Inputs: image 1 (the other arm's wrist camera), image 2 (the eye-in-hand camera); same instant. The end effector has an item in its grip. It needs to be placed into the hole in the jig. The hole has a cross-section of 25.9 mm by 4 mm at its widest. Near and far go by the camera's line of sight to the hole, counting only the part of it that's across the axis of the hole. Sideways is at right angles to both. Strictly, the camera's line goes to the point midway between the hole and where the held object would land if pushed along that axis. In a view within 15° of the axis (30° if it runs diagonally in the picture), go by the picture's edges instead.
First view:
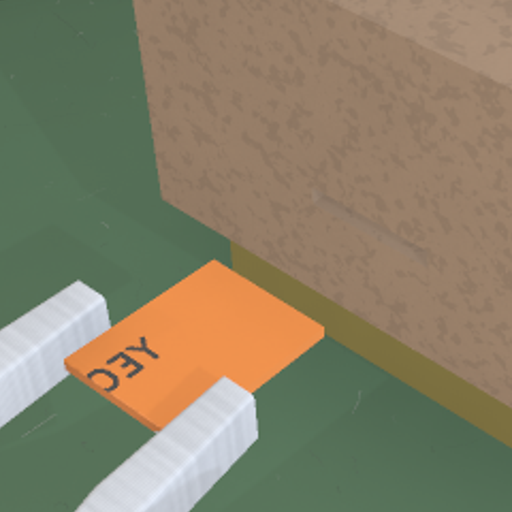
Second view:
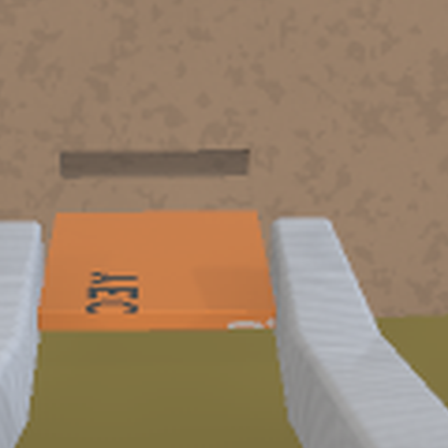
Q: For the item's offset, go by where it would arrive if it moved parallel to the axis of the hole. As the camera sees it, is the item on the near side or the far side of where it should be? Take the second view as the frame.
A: the near side
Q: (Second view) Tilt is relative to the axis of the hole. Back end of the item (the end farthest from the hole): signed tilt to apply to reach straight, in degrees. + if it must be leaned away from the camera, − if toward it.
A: 6°
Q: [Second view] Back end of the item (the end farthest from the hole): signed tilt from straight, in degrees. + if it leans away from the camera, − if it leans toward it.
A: -6°
